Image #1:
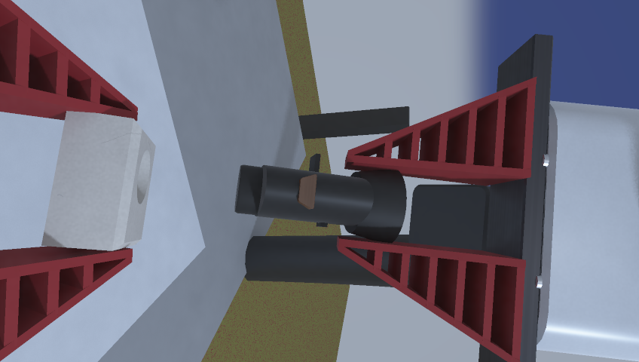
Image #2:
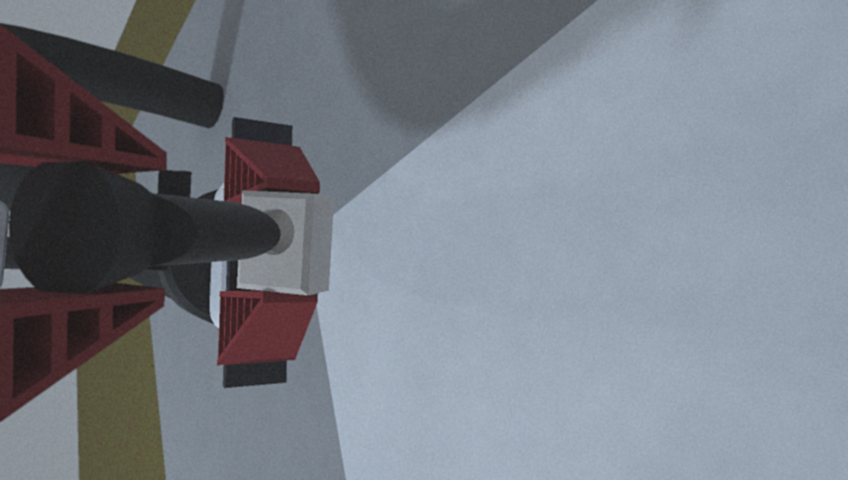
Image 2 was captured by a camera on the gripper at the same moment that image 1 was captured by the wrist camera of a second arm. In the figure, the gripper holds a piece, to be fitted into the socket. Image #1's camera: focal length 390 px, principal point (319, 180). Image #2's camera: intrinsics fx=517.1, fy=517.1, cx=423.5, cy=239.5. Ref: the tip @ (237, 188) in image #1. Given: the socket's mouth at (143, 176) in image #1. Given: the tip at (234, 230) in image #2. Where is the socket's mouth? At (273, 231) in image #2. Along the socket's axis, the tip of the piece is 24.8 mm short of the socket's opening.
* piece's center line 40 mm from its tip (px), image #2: (101, 228)
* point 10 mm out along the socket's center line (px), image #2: (254, 231)

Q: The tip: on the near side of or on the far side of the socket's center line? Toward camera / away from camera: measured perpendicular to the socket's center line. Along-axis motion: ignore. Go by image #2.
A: near side
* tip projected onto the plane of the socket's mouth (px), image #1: (146, 177)
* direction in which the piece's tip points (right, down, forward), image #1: [-0.96, -0.12, -0.24]
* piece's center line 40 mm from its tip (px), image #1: (366, 203)
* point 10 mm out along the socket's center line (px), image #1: (183, 181)
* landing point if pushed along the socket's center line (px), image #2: (284, 231)
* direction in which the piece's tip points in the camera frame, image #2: [0.26, 0.00, 0.96]
